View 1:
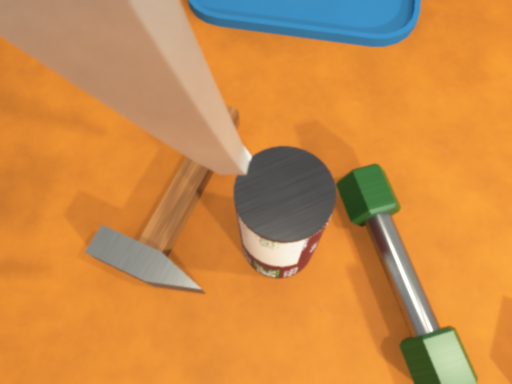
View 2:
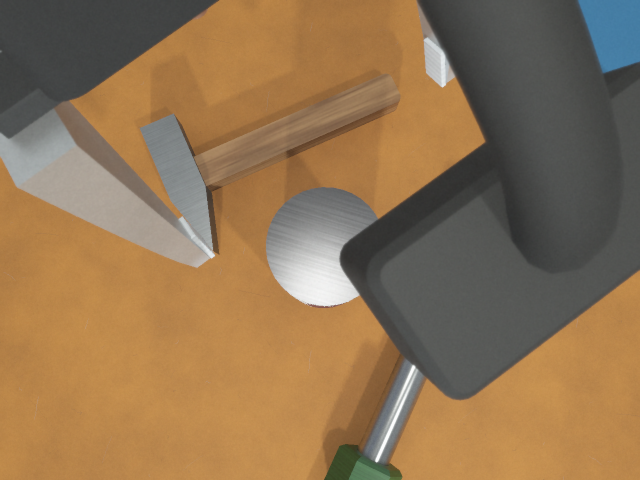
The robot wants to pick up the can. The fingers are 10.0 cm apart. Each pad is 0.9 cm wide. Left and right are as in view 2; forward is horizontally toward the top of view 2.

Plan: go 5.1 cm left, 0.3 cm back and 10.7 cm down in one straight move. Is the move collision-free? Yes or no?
Yes
